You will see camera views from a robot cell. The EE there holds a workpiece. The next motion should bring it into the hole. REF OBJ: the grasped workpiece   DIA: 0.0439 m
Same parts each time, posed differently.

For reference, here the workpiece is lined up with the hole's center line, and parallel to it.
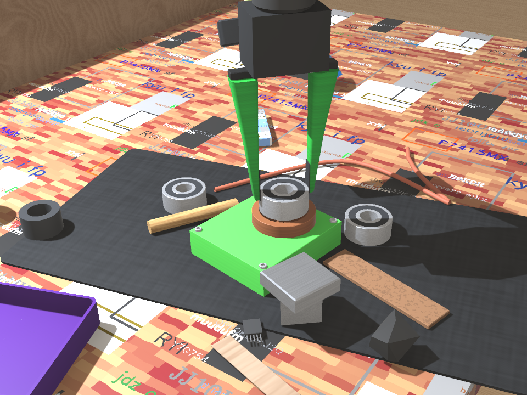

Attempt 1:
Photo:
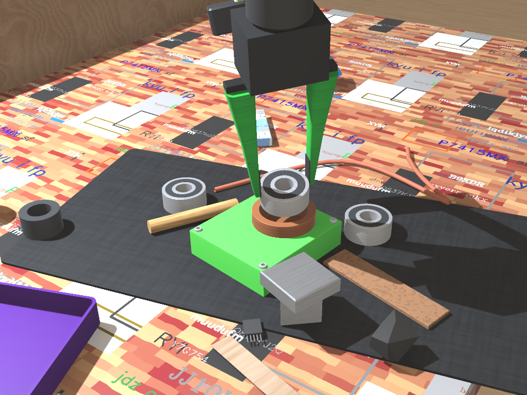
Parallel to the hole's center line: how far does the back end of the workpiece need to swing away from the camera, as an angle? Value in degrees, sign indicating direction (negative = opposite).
+12

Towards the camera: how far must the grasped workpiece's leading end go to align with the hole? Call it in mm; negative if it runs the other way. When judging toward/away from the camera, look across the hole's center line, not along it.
+2.9

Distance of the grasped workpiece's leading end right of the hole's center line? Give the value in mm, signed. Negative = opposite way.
+0.5

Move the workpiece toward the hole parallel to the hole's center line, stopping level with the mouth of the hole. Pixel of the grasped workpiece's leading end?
(284, 207)

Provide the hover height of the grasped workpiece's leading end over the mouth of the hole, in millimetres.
7.9 mm

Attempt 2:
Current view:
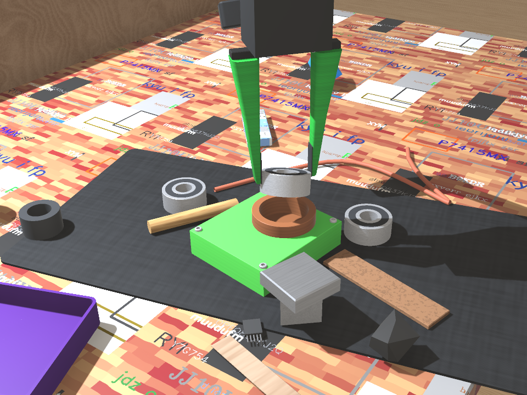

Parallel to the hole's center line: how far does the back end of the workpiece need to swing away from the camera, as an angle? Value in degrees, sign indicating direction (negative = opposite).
-20

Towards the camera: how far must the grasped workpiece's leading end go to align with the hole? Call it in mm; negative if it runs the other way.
-3.2

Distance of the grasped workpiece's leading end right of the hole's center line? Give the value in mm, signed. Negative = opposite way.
+0.9

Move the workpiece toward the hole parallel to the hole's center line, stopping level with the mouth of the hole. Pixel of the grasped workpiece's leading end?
(284, 210)

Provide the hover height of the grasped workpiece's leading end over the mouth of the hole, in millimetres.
19.2 mm

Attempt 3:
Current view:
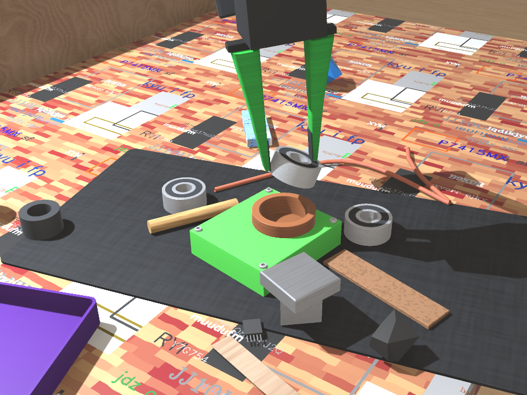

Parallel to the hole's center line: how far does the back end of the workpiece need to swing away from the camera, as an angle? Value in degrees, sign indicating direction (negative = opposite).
-7

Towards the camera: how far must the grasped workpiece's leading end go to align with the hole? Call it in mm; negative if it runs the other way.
+12.7

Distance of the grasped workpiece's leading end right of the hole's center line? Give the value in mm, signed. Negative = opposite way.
+6.6

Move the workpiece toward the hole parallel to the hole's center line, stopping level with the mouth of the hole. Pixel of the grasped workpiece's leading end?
(291, 201)

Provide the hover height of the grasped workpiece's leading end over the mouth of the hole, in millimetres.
26.7 mm

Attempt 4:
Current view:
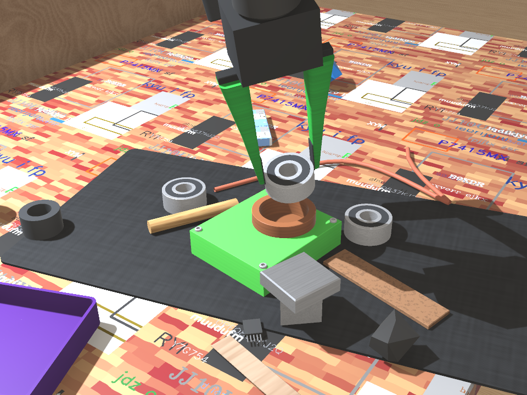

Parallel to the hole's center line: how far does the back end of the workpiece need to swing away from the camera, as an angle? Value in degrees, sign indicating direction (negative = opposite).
+16

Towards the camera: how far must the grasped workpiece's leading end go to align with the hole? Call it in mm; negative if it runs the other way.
+2.7

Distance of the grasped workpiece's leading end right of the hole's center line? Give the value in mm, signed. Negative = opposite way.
+5.5

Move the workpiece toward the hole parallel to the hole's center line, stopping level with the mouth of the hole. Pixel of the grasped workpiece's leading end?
(290, 207)

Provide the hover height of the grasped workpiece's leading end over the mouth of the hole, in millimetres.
23.4 mm

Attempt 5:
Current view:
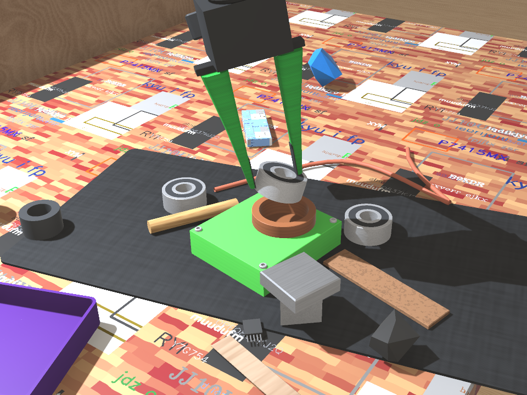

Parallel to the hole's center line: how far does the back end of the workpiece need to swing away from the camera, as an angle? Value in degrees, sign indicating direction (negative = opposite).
-5

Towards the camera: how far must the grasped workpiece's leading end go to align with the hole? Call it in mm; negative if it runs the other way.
+2.9

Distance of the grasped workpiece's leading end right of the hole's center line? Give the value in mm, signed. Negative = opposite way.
-5.3

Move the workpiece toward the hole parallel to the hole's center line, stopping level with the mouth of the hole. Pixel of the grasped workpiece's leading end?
(277, 207)

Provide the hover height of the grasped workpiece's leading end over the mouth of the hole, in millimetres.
17.0 mm

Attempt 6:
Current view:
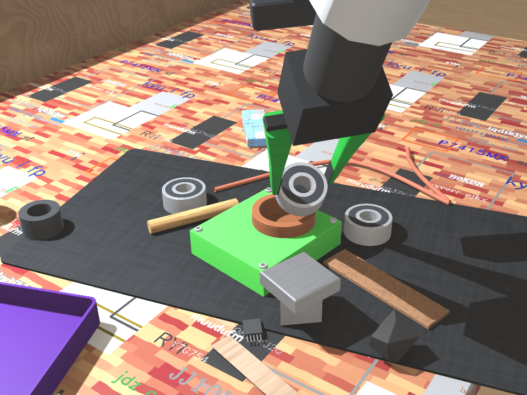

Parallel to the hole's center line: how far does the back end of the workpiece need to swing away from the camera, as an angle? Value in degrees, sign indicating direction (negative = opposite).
+34

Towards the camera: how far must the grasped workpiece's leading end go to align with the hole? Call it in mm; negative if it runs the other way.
+4.3

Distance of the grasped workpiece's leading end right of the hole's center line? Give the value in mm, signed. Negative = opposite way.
+13.9

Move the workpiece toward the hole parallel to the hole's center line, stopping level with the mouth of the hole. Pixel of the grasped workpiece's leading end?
(299, 206)

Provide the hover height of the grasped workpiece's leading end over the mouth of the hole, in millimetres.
13.5 mm

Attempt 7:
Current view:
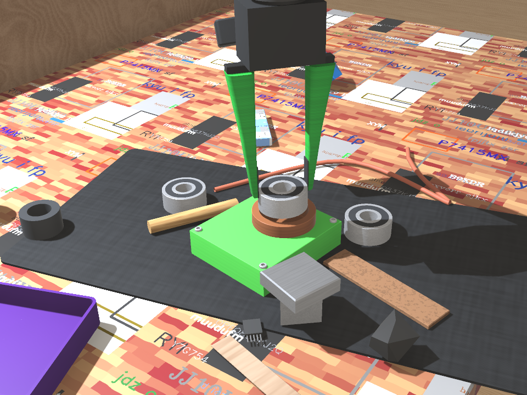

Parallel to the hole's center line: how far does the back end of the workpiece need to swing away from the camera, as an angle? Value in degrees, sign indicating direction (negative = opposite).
+1

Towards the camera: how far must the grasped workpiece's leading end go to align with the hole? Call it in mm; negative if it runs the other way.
-3.1

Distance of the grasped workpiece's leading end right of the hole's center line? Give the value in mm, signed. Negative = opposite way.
-0.8

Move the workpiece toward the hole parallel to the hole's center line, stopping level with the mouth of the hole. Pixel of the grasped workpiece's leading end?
(282, 210)

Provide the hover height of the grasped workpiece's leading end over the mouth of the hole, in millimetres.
6.0 mm
